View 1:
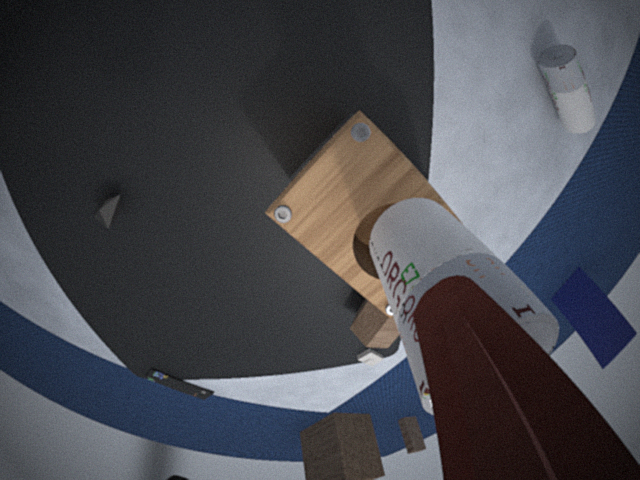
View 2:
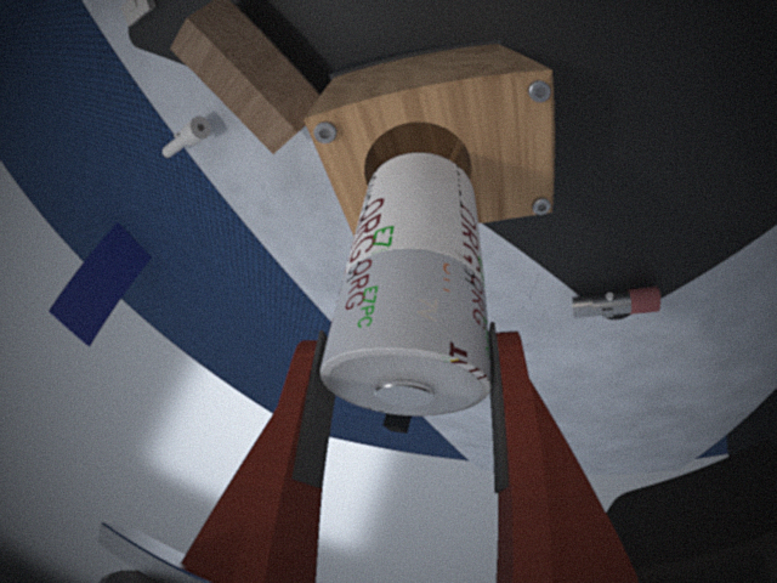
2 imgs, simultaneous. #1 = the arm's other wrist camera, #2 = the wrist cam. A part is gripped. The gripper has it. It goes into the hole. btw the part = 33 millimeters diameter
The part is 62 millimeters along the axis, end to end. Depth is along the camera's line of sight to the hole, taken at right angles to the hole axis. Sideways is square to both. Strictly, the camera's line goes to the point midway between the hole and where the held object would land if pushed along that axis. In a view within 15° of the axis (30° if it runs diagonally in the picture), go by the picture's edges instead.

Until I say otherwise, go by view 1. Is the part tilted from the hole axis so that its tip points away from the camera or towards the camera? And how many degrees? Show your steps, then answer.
Tip at (412, 240)
20 mm back along its center line: (432, 269)
If it were straight, that would be at (427, 266)
The difference has a component of 5.1 px away from the camera
At about 2.67 px/mm, that's 5.1 / 2.67 = 1.9 mm
Its rear end leans asin(1.9 / 20) = 5° that way, so its tip points towards the camera
=> 5° towards
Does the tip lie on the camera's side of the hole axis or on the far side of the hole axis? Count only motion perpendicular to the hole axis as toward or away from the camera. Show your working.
View 1: tip at (412, 240), hole at (395, 244)
View 2: tip at (420, 199), hole at (418, 171)
Let g be the gap along the axis, d the offset away from view 1's camera, and s the offset to the right in view 1
s ≈ 6.8 mm
In view 1 it looks 1.1 mm out along the axis: 0.45 g + 0.89 d - 0.06 s = 1.1
In view 2 it looks 8.5 mm out along the axis: 0.47 g - 0.16 d + 0.87 s = 8.5
Solving: g = 5.2 mm, d = -0.9 mm
=> camera's side
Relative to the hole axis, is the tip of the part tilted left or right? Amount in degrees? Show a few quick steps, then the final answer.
Tip at (412, 240)
20 mm back along its center line: (432, 269)
If it were straight, that would be at (427, 266)
The difference has a component of 3.6 px right
At about 3.21 px/mm, that's 3.6 / 3.21 = 1.1 mm
Its rear end leans asin(1.1 / 20) = 3° that way, so its tip points left
=> 3° left
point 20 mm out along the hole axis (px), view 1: (405, 270)
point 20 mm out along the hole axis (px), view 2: (422, 207)
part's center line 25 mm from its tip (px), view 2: (416, 256)
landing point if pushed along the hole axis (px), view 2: (419, 190)
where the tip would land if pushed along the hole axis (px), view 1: (409, 234)
